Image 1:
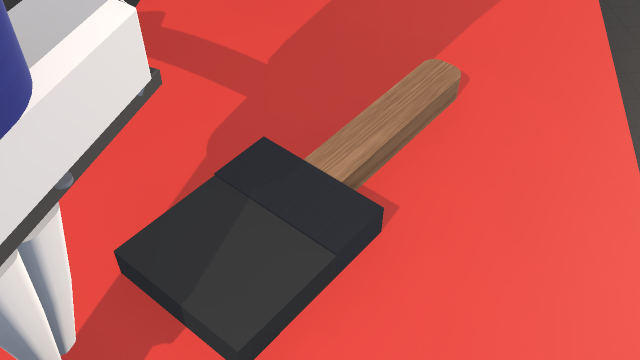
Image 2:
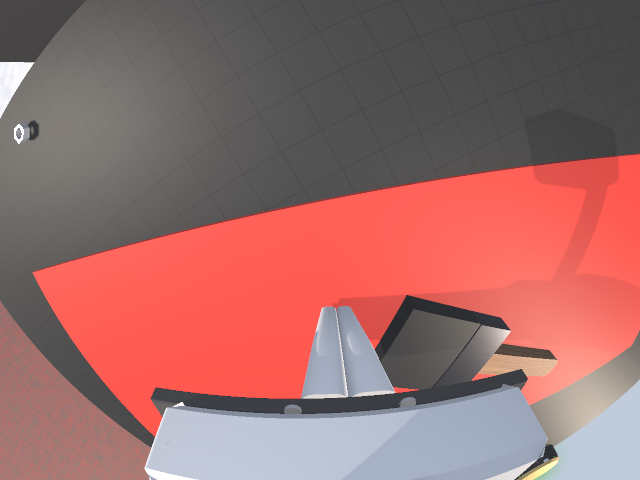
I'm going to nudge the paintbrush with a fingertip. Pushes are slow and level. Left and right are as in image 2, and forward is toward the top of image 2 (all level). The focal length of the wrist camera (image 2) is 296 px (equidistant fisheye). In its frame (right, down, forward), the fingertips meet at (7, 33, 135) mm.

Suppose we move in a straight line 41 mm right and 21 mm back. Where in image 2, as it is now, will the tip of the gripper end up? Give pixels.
(412, 338)

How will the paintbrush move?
It slides along with almost no turn.

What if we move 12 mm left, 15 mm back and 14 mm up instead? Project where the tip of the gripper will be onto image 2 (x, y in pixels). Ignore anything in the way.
(311, 356)
